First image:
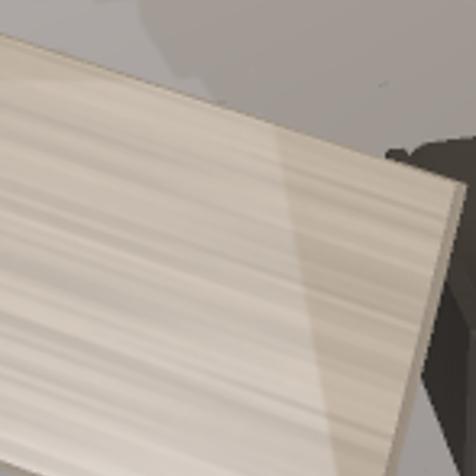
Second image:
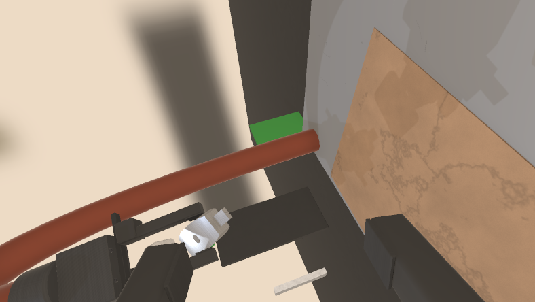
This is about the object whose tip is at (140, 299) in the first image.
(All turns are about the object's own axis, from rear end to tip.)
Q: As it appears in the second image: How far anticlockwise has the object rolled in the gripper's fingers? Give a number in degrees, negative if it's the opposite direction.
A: 26
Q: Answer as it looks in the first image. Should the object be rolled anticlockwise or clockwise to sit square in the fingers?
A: Anticlockwise
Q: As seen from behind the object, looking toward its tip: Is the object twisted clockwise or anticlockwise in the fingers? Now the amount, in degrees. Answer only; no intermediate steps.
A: Clockwise, 26 degrees
